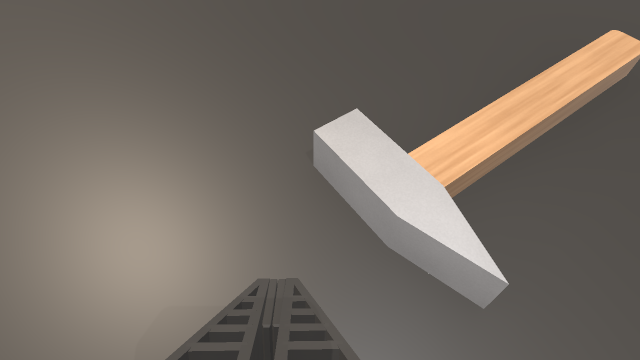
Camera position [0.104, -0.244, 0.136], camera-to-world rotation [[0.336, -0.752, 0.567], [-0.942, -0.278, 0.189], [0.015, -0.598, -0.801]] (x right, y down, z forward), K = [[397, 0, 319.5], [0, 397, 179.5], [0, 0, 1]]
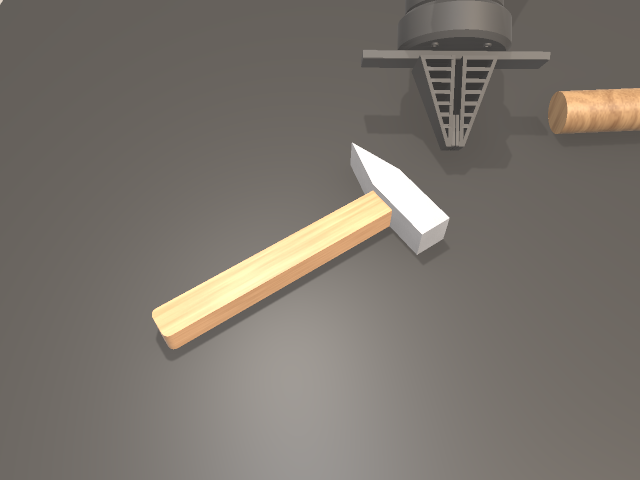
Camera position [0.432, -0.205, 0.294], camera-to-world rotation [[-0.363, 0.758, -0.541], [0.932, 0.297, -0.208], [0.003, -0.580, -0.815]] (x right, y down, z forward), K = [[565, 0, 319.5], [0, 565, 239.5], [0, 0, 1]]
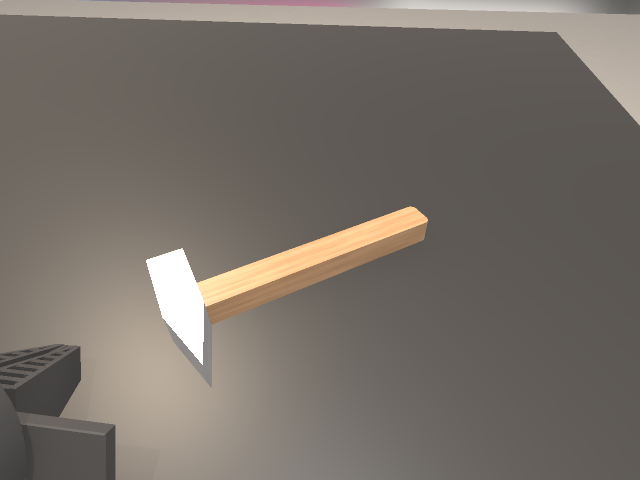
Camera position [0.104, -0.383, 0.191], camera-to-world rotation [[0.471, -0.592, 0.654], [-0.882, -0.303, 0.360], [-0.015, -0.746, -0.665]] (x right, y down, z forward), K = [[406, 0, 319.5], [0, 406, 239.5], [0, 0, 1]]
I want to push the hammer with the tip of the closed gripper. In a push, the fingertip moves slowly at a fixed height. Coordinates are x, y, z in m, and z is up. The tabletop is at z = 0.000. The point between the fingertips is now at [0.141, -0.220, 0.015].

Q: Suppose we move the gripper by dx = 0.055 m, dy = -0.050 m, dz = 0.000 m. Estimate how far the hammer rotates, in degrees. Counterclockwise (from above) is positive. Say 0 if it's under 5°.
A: 33

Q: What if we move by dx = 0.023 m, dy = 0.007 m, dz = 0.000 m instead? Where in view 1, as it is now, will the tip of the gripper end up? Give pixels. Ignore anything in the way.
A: [287, 233]

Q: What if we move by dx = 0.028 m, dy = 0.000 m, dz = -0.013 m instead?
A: [310, 246]

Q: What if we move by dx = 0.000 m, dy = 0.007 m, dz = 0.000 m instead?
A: [259, 295]
